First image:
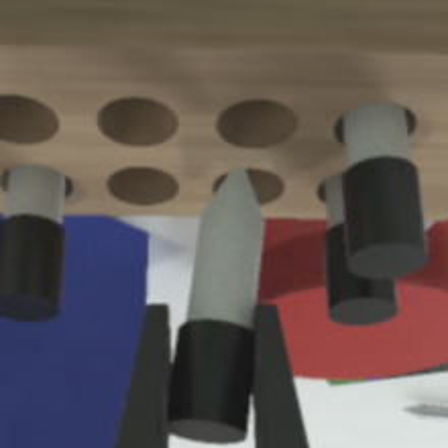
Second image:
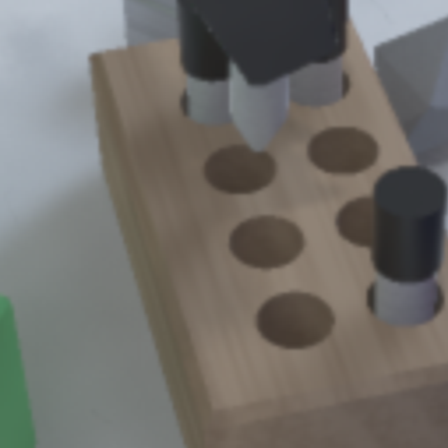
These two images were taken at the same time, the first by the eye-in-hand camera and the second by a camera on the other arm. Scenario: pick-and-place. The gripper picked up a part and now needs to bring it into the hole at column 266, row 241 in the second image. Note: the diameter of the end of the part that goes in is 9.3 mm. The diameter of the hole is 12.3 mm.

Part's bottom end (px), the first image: (239, 171)
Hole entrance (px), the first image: (137, 123)
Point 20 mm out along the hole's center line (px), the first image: (132, 240)
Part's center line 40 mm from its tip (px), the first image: (205, 429)
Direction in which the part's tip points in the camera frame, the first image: [0.12, -0.91, 0.40]
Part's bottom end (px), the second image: (258, 146)
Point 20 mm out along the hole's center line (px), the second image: (264, 148)
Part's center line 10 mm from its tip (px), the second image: (259, 104)
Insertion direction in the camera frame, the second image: [0.00, 0.64, 0.77]
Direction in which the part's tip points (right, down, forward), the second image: [-0.05, 0.54, 0.84]
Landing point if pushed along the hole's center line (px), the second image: (258, 176)
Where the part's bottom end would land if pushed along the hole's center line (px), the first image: (238, 135)
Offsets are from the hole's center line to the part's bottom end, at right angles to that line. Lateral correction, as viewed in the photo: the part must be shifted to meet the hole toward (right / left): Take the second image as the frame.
Right
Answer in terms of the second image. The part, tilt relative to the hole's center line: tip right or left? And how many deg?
Left, 2 degrees
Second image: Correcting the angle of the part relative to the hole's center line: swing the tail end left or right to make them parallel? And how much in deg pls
Left, 2 degrees
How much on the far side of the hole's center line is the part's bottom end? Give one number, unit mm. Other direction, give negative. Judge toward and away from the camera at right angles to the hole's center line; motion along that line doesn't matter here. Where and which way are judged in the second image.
15.5
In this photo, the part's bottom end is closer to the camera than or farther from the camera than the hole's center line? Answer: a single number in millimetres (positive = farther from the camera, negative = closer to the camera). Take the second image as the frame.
15.5
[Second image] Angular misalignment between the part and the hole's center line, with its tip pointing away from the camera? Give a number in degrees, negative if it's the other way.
7
